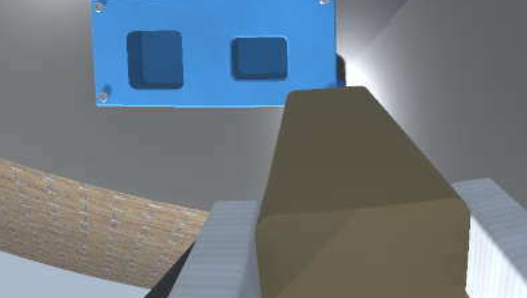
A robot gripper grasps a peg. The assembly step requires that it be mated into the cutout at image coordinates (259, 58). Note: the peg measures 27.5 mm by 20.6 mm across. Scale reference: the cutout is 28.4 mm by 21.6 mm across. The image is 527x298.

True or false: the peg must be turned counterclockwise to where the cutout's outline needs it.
False
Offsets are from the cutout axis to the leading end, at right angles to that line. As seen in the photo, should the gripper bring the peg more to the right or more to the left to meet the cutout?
It should bring it more to the left.
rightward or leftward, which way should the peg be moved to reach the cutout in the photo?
leftward
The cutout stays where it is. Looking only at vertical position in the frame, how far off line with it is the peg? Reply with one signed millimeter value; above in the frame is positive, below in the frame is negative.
-11.4 mm
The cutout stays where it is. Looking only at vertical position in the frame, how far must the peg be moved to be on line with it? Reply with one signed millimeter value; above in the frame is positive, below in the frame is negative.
+11.4 mm
